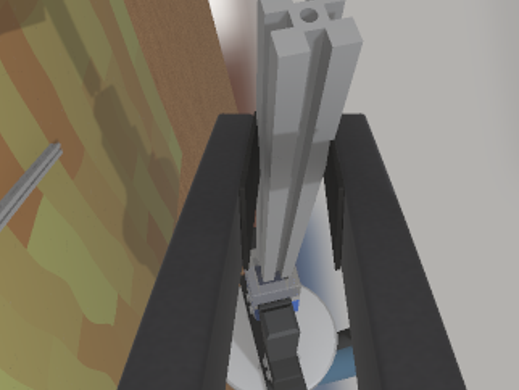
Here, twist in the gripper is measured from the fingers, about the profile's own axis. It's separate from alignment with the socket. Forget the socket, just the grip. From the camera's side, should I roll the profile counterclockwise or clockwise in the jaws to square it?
clockwise
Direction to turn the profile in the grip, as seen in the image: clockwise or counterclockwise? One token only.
clockwise
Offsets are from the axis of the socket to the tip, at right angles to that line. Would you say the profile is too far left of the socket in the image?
No
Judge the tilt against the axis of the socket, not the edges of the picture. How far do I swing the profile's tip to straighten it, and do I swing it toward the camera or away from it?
7°, toward the camera
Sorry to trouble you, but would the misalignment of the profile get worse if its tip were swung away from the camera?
Yes
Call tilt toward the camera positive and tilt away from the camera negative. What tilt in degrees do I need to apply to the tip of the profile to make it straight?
+7°
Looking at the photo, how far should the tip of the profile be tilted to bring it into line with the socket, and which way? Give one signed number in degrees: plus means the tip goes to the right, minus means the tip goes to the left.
2°
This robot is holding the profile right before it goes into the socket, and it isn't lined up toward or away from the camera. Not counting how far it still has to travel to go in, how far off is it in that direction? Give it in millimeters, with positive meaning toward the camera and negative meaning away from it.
+4.7 mm
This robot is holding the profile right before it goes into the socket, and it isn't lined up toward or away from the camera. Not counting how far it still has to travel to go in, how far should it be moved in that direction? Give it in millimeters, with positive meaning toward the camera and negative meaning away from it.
-4.7 mm
